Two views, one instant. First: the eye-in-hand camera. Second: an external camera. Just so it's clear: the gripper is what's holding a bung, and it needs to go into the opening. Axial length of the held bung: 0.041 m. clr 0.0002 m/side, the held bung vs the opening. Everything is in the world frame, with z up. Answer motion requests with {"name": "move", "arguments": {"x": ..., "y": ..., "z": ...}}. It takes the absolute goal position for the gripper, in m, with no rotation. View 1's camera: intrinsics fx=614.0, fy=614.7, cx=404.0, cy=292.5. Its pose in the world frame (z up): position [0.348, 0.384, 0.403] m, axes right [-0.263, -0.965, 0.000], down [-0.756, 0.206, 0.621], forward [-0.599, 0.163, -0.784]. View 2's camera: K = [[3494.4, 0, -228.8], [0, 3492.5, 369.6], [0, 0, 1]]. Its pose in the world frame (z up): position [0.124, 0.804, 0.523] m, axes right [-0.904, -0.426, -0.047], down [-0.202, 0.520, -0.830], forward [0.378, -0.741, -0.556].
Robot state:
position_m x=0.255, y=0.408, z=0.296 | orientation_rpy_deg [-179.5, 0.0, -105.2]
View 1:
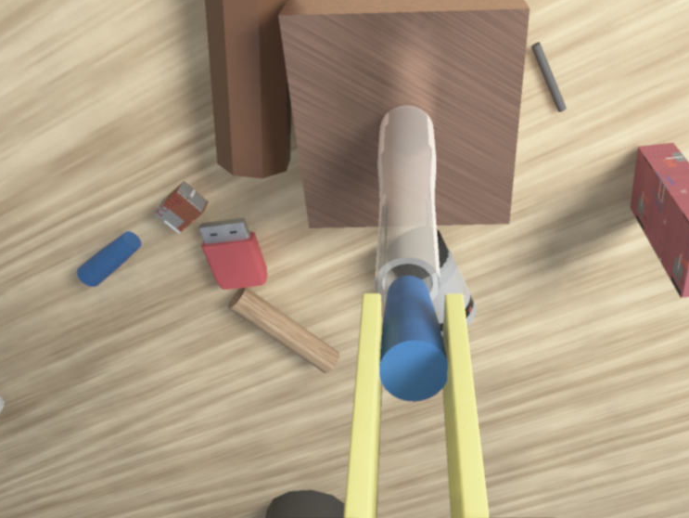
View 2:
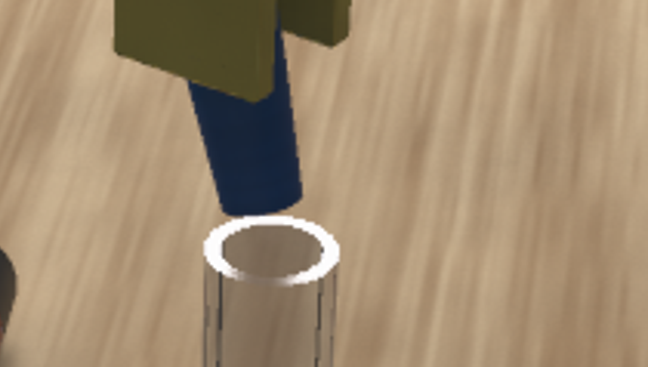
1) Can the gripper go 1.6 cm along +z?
{"name": "move", "arguments": {"x": 0.255, "y": 0.408, "z": 0.312}}

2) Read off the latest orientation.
[-179.5, 0.0, -105.2]
